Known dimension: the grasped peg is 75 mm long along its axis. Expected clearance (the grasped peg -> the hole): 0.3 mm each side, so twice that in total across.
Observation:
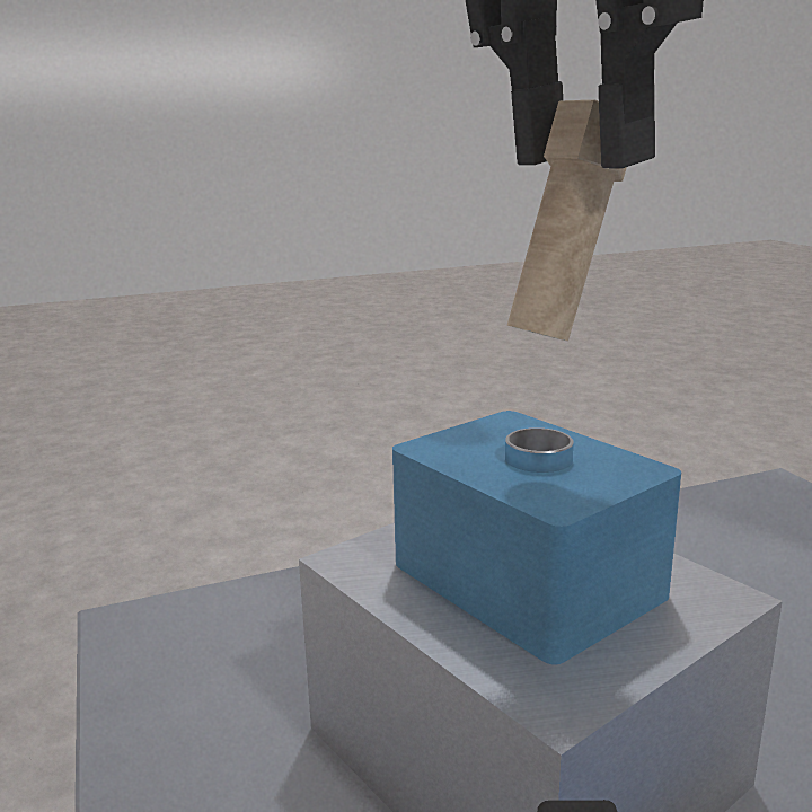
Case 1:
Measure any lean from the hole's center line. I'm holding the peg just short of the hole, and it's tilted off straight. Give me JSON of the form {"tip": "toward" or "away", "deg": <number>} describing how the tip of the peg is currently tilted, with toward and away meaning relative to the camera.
{"tip": "toward", "deg": 15}
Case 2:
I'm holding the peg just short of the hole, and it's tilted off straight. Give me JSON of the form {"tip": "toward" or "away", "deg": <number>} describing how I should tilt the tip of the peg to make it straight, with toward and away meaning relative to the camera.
{"tip": "away", "deg": 15}
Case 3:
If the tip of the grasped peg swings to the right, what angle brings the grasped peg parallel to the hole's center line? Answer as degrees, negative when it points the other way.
14
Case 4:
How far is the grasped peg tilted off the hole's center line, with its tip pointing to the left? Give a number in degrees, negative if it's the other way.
14
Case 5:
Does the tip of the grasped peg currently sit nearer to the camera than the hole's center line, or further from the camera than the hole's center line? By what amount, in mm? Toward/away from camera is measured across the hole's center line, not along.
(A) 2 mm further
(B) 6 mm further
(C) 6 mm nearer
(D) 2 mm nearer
C
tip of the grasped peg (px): (537, 333)
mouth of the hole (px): (539, 439)
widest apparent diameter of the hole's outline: 61 px
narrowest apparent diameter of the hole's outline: 22 px
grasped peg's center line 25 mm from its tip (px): (557, 261)
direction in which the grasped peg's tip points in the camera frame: [-0.25, 0.96, 0.11]
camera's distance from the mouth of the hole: 30.2 cm
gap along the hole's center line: 42 mm
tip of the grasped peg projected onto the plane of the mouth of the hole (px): (533, 445)
